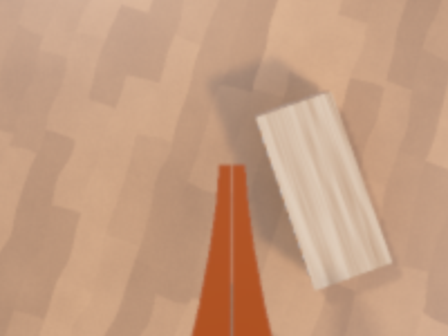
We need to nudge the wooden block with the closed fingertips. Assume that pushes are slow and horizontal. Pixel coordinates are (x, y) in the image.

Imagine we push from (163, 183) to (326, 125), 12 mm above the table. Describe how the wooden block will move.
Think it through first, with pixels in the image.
In the image, it goes mostly right.
The center of mass is at (319, 184).
The push's line passes above the center of mass.
Pushing right, above the center of mass, turns it clockwise.
Answer: It slides, and turns clockwise by about 40° (seen from above).
